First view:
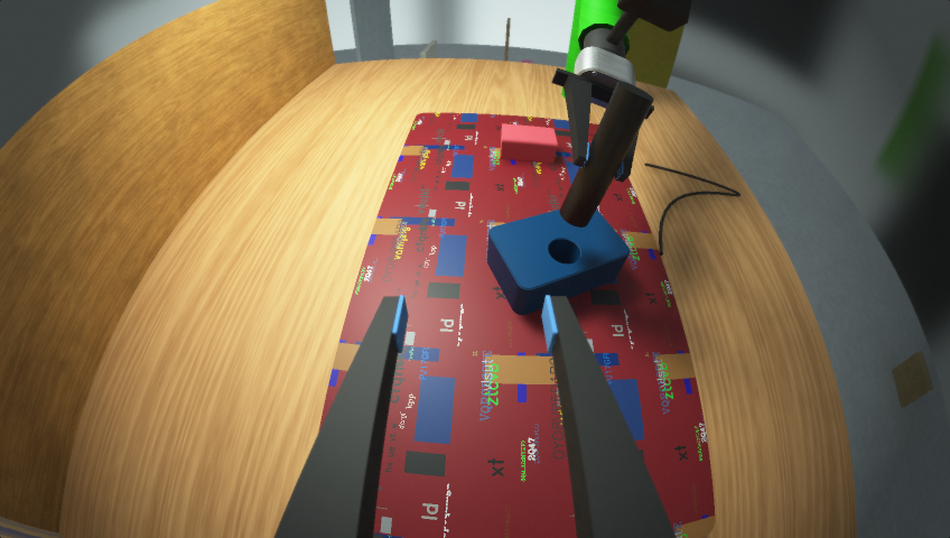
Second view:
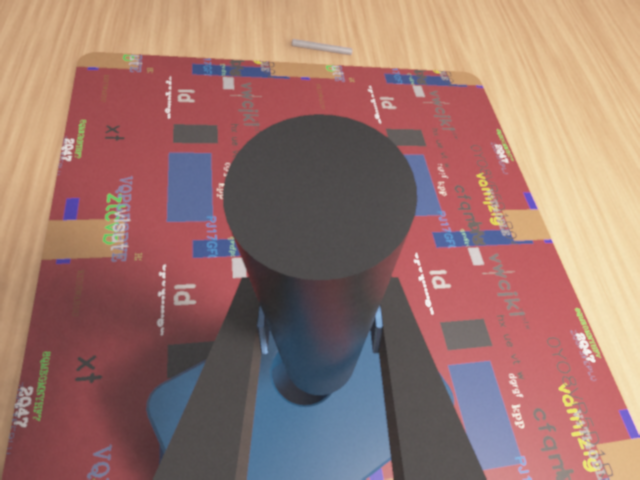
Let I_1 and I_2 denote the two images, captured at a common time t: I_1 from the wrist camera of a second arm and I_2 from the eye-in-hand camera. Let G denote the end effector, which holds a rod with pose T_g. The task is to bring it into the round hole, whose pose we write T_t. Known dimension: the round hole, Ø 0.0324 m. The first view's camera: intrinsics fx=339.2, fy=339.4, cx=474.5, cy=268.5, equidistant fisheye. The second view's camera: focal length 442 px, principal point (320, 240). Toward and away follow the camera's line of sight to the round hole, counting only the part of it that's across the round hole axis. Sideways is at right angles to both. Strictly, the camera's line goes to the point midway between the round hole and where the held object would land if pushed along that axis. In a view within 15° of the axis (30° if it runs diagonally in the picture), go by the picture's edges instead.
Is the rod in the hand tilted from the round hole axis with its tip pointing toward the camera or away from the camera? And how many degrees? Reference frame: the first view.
6.3° toward
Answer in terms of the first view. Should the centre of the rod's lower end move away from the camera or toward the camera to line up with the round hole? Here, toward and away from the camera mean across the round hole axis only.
Toward
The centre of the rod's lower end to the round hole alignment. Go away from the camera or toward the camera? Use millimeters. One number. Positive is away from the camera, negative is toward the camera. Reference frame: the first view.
-4.8
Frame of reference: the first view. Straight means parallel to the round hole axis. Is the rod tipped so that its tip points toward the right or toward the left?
Its tip points toward the left.
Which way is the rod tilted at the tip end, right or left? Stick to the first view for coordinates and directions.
Left
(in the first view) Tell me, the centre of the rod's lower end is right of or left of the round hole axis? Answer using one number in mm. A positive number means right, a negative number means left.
-1.3
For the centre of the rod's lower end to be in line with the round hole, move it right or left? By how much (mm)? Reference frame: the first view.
1.3 mm right
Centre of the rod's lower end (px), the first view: (574, 216)
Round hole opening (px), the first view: (564, 250)
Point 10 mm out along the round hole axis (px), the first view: (567, 243)
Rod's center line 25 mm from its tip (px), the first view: (585, 194)
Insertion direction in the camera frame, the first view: [-0.02, 0.61, 0.79]
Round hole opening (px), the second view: (304, 370)
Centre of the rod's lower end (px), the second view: (319, 357)
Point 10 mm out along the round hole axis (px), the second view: (307, 365)
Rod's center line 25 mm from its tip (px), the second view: (319, 343)
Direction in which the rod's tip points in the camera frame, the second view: [0.00, 0.44, 0.90]
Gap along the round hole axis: 41.6 mm
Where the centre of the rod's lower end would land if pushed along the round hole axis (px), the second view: (304, 380)
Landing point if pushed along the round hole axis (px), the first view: (564, 246)
